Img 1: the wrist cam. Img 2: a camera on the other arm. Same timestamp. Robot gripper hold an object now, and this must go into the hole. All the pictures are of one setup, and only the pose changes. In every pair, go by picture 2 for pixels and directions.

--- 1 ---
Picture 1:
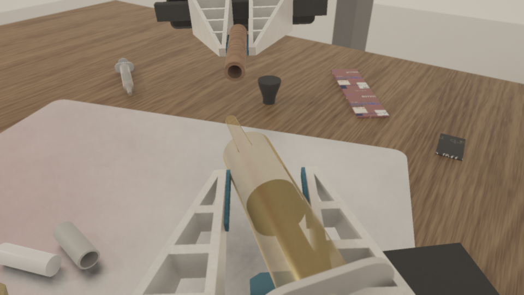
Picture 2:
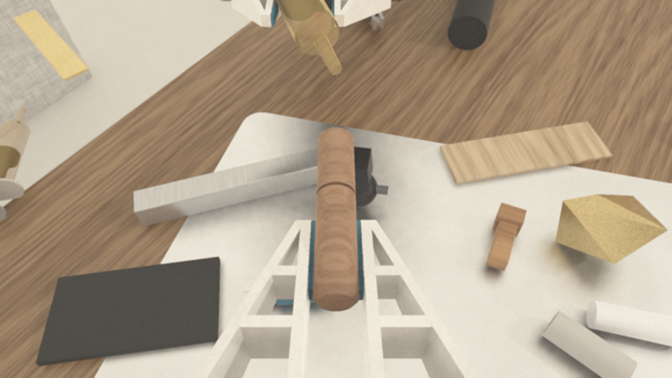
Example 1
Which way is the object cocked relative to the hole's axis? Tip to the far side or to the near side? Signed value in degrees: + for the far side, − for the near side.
2
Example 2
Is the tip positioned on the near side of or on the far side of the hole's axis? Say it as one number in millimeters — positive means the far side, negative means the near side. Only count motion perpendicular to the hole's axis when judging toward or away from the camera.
1
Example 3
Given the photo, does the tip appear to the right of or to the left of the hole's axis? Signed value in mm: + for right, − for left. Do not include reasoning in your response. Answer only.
0

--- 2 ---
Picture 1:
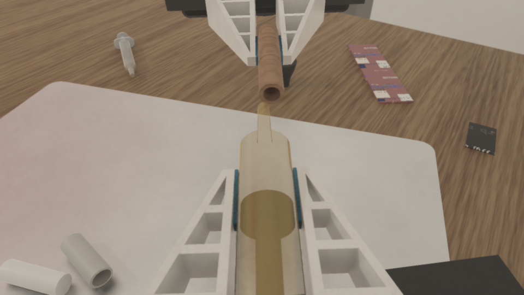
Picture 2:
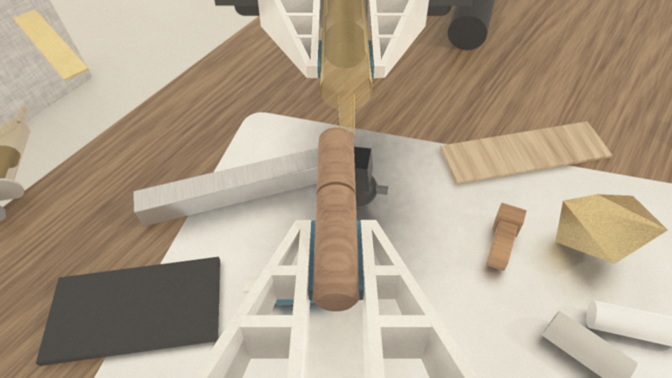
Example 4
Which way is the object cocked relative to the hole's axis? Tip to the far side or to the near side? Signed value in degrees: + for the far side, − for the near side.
0
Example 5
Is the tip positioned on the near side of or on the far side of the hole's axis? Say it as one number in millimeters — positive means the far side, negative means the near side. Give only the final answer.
2
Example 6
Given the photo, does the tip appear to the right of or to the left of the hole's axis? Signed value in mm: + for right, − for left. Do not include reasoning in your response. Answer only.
3

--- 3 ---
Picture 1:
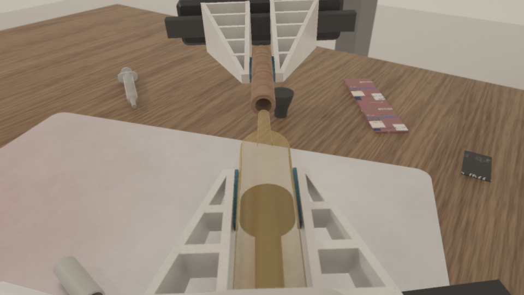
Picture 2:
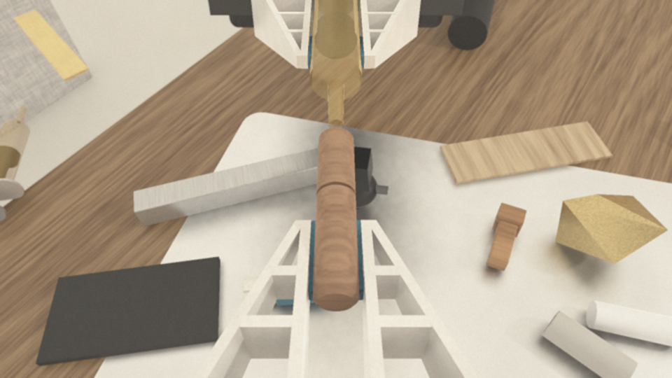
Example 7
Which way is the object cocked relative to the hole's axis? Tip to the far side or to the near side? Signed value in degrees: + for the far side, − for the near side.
0
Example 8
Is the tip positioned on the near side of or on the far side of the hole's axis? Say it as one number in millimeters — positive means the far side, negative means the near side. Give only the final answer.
0
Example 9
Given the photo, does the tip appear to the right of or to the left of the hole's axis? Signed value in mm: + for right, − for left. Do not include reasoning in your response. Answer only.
0

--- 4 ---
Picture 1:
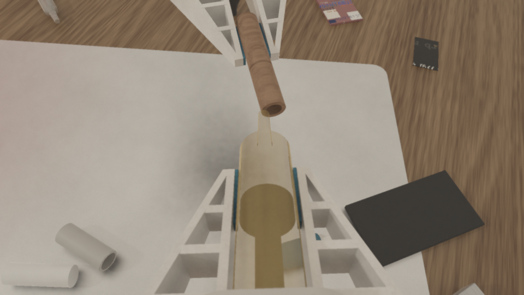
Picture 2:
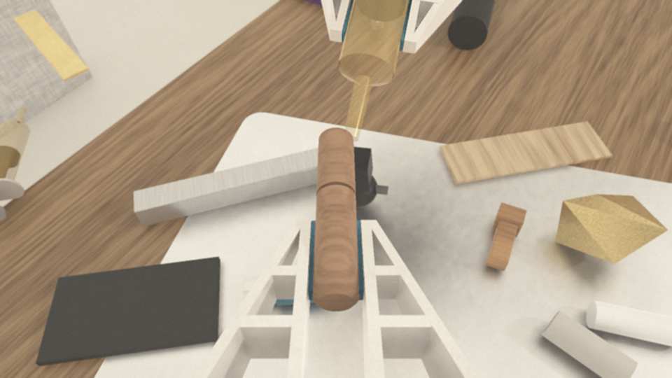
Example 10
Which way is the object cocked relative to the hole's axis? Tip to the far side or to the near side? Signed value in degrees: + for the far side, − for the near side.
24
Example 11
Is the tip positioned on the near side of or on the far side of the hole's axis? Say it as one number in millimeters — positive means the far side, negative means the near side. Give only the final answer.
0
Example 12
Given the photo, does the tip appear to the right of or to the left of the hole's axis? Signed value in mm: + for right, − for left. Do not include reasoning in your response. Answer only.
4

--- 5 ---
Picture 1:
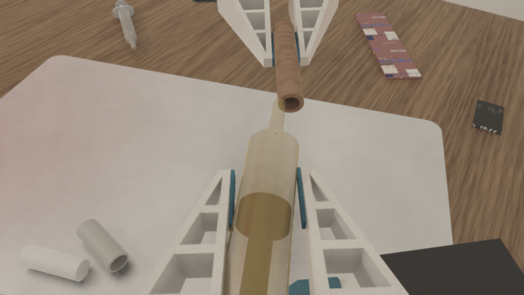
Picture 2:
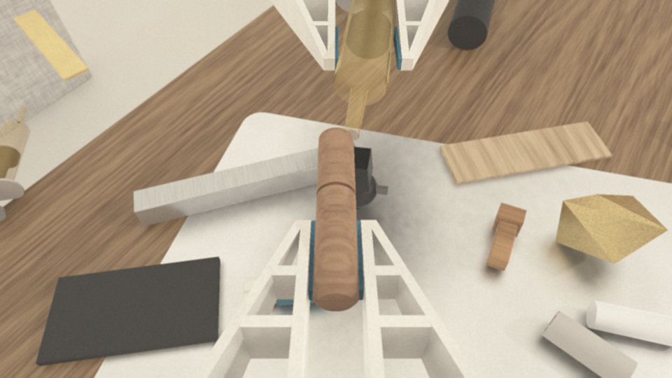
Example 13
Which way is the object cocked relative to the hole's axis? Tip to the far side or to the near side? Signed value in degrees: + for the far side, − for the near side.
3
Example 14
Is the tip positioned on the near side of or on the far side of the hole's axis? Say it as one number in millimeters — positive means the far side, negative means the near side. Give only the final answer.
-1
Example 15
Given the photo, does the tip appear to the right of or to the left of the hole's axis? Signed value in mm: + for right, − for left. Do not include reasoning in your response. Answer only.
4
